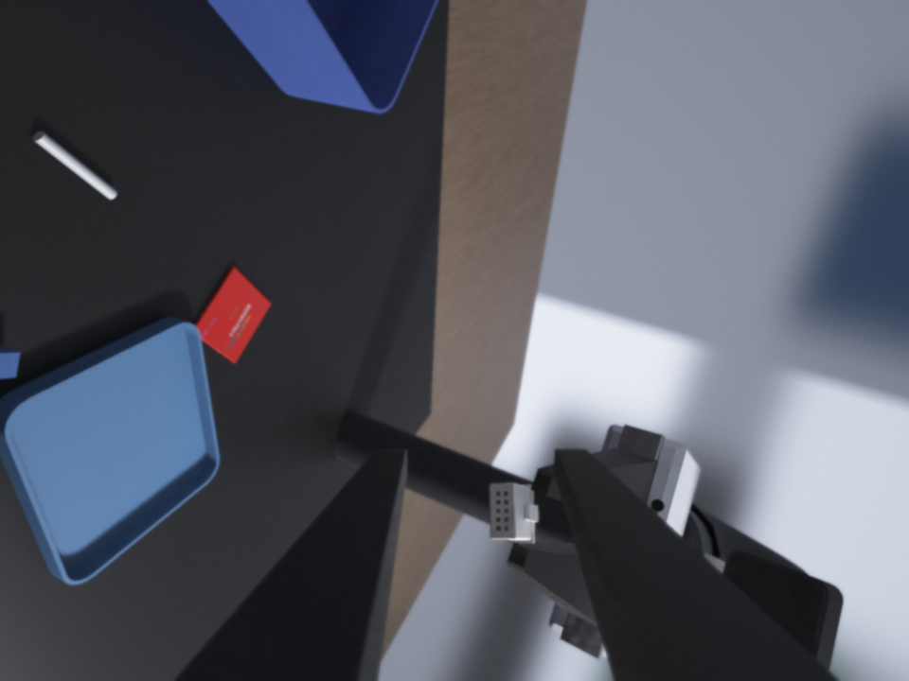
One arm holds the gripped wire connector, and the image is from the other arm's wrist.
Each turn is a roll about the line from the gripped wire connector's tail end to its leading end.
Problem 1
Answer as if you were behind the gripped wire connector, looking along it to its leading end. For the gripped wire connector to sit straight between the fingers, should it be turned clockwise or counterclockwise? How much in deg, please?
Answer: 21° counterclockwise

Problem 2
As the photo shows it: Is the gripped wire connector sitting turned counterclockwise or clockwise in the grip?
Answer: counterclockwise

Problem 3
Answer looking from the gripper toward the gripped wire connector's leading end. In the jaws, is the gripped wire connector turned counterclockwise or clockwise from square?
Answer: clockwise

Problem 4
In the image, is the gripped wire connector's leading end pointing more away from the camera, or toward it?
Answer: toward

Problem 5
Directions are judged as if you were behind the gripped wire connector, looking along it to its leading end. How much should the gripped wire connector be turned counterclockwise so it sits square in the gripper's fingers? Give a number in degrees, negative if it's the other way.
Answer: 21
